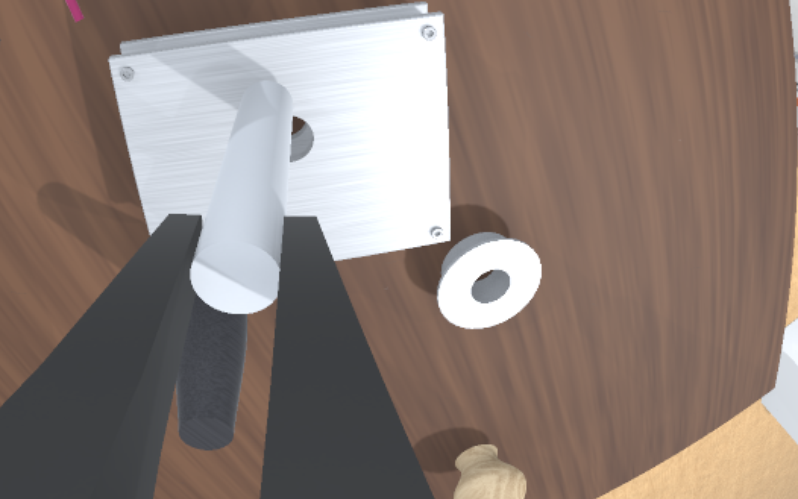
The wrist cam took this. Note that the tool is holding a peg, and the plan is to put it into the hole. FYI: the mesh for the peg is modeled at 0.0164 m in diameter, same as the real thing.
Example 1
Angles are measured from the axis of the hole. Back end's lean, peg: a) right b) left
b
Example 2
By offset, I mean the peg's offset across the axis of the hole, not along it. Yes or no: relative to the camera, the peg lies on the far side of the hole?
No
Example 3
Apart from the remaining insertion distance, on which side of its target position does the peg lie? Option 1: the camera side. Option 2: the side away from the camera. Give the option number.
1
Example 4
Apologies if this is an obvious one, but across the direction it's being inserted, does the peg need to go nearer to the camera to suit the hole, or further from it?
further
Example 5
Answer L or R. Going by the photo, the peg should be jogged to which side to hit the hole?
R
